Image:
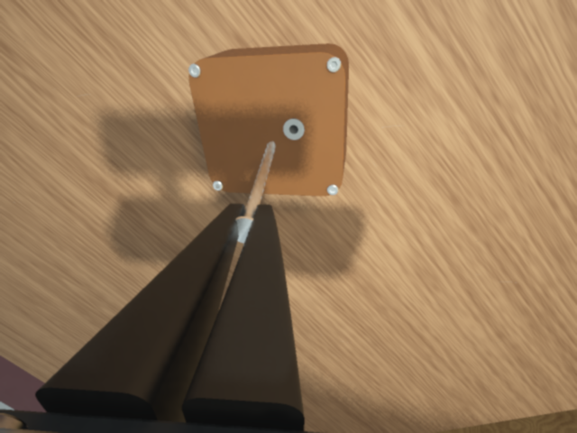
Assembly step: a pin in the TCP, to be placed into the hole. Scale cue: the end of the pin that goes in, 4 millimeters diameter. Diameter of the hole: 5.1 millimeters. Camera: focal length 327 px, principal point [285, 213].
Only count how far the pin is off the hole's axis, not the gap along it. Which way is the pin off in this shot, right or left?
It's off to the left.
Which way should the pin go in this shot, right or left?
It should go right.
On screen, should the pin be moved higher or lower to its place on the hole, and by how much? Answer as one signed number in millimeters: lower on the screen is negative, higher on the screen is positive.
-1.2 mm
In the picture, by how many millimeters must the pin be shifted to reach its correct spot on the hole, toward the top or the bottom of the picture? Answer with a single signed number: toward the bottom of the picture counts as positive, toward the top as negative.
+1.2 mm
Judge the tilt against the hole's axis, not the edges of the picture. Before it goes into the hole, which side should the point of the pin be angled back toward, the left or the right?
It should be angled back toward the right.
